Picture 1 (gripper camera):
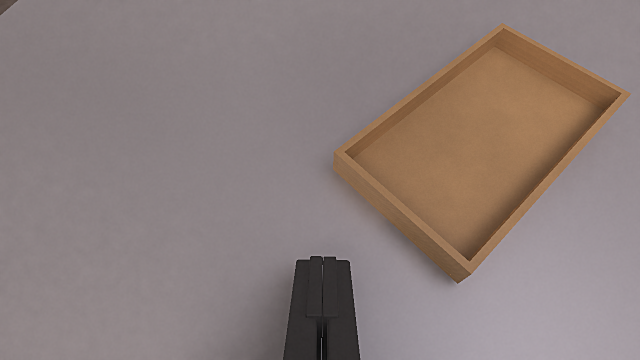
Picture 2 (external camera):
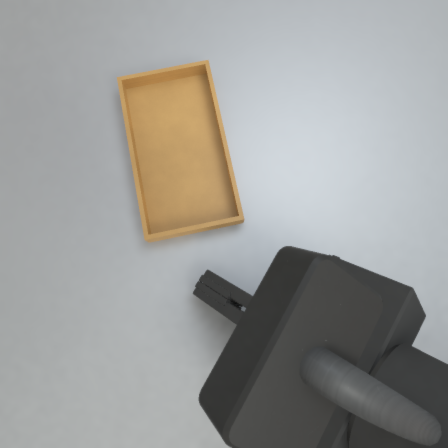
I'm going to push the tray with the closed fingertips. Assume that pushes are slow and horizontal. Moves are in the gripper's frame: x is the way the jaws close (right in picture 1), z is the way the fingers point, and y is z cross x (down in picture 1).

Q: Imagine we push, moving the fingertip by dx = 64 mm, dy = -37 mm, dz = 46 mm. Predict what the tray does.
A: It slides along with almost no turn.
